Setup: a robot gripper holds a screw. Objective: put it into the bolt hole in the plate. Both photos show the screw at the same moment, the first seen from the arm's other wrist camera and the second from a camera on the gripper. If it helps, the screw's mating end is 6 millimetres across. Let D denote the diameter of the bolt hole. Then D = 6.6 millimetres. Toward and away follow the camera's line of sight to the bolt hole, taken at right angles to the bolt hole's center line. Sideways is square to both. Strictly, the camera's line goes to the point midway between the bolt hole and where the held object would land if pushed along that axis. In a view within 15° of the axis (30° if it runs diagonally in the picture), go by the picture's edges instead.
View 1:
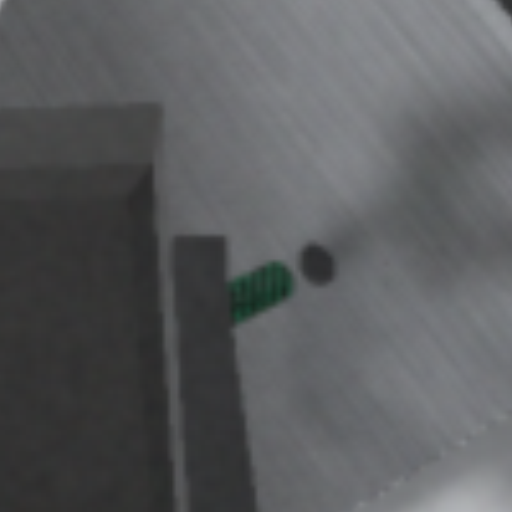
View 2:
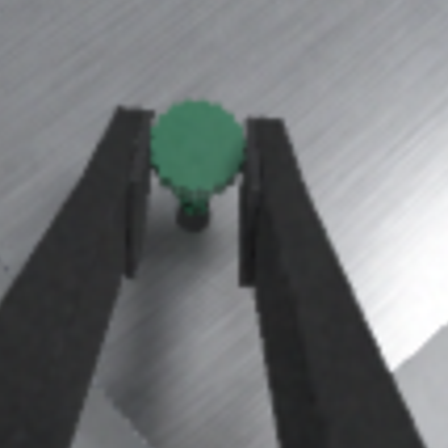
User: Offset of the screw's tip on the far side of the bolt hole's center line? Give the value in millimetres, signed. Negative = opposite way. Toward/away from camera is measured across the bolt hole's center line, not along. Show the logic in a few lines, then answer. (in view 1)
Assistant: View 1: tip at [280, 280], bolt hole at [316, 265]
View 2: tip at [193, 199], bolt hole at [193, 215]
Let g be the gap along the axis, d the offset away from view 1's camera, and s the offset downward in view 1
s ≈ -0.8 mm
In view 1 it looks 5.4 mm out along the axis: 0.67 g + 0.74 d = 5.4
In view 2 it looks 2.8 mm out along the axis: 0.22 g + 0.85 d - 0.48 s = 2.8
Solving: g = 6.9 mm, d = 1.1 mm
=> 1.1
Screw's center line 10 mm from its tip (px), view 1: [232, 303]
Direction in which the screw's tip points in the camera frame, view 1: [0.67, -0.15, 0.72]
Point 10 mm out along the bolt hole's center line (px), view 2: [192, 202]
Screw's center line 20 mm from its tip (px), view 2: [196, 166]
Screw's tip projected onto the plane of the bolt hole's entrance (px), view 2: [193, 208]
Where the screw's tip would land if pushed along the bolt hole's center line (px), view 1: [309, 263]
